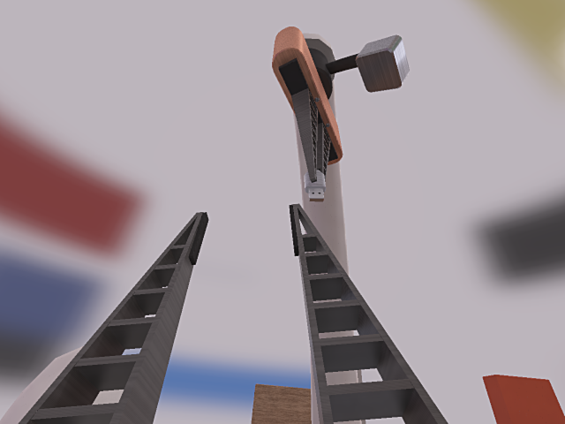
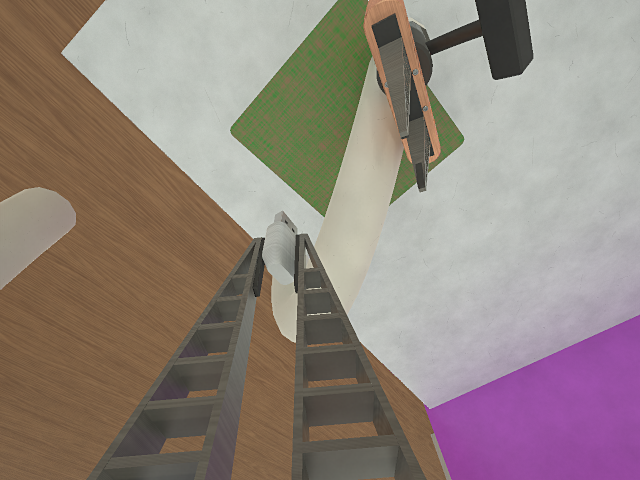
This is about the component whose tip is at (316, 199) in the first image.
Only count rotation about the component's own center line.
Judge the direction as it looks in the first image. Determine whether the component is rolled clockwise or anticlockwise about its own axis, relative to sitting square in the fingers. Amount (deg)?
Clockwise, 28°
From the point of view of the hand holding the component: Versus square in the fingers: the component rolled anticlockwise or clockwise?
Anticlockwise
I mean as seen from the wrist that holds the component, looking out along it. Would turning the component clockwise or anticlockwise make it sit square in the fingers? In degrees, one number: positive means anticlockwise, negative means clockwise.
-28
